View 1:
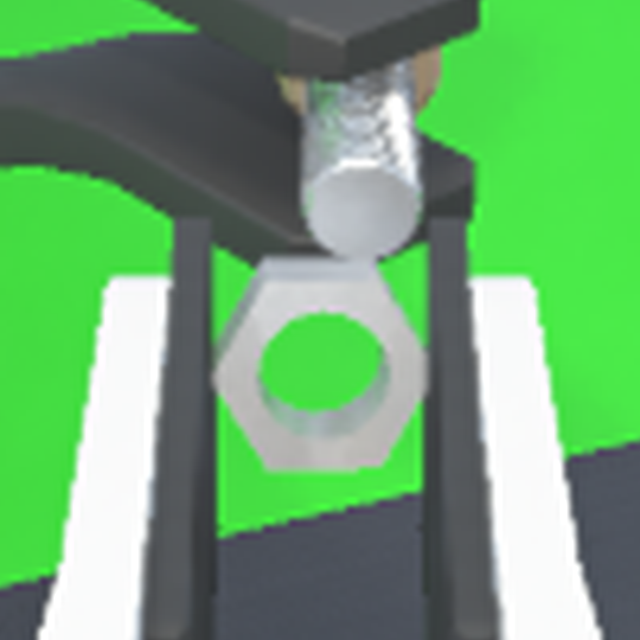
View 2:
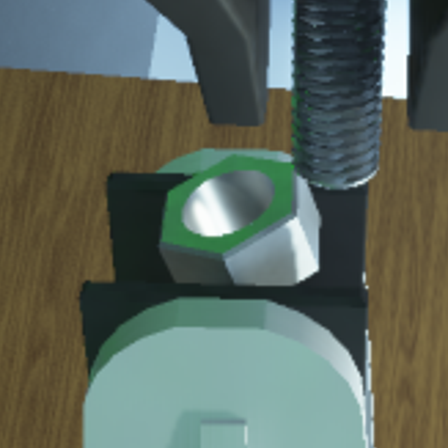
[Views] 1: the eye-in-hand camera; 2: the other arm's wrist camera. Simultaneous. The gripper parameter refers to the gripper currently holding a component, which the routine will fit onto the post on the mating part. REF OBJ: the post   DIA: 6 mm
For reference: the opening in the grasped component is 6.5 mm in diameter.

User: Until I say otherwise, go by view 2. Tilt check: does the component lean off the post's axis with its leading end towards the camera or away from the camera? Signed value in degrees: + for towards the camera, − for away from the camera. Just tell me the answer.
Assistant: 2.8

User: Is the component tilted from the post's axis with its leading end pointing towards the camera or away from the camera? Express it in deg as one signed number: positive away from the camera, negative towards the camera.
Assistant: -2.8

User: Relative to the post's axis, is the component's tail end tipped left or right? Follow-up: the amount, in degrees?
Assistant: 17.6° right

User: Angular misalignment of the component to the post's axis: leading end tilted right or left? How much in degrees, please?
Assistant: 17.6° left

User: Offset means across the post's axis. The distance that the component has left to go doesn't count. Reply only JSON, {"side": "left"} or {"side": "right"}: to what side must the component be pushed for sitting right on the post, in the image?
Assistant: {"side": "right"}

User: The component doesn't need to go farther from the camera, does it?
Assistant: Yes, it does.
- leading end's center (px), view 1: (317, 350)
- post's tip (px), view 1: (362, 212)
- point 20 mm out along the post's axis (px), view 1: (368, 434)
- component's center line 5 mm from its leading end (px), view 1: (323, 375)
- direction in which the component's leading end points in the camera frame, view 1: [-0.06, -0.26, 0.96]
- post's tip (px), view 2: (335, 164)
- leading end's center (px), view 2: (228, 201)
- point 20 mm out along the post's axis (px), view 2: (329, 381)
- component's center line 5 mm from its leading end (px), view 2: (251, 255)
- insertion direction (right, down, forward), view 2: [0.03, -0.78, -0.63]
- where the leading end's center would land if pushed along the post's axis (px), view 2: (227, 181)
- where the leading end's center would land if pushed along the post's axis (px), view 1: (317, 333)

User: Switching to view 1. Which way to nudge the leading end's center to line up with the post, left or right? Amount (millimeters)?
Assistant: 2.4 mm right

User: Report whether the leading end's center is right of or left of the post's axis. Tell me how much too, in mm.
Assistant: 2.4 mm left
